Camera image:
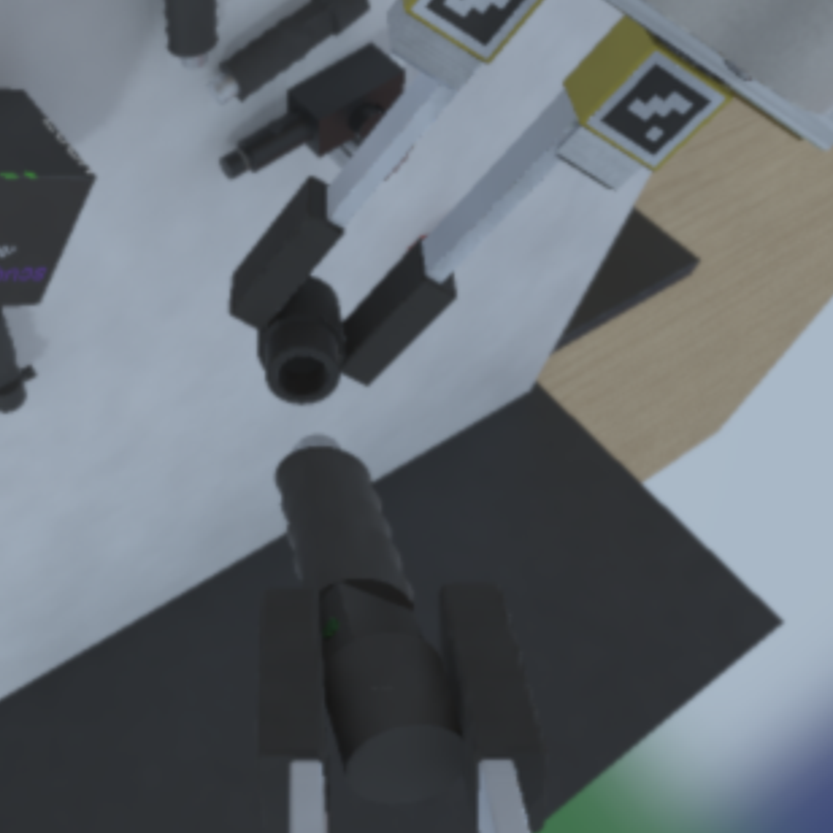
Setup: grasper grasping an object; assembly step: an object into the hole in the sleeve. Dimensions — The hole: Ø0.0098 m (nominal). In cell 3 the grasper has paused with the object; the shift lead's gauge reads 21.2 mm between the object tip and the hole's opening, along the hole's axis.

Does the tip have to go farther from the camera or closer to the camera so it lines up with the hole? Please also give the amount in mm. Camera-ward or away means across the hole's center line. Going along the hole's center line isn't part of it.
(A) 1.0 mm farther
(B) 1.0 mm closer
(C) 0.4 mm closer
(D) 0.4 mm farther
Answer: B

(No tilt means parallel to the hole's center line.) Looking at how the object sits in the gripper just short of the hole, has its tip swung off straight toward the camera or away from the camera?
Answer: Its tip has swung 3° away from the camera.

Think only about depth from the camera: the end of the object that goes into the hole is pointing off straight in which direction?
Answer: Away from the camera

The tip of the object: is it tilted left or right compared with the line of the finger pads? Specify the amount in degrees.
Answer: 9 degrees left

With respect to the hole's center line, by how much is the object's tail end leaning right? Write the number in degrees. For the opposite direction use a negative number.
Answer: 8

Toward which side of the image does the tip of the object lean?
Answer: Left

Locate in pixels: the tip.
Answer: [315, 453]

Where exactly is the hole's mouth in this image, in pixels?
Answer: [302, 376]

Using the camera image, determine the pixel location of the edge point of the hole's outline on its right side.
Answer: [328, 375]

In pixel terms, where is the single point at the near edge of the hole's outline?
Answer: [301, 356]

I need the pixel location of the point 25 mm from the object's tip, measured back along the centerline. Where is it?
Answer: [344, 552]

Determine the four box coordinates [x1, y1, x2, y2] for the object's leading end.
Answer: [291, 434, 339, 472]

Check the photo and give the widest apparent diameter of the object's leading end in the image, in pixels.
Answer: 48

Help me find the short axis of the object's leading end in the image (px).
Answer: 37

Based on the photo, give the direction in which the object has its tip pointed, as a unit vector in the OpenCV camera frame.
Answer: [-0.08, -0.51, 0.86]

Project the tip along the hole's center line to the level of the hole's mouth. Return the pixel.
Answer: [310, 380]
